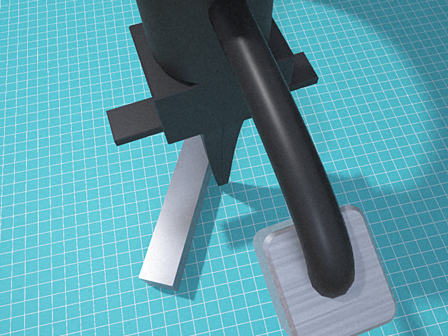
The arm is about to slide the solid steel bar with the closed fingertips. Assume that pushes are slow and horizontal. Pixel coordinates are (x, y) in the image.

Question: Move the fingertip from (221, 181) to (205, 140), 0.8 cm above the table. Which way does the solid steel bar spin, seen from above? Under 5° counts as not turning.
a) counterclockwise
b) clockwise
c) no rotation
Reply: a
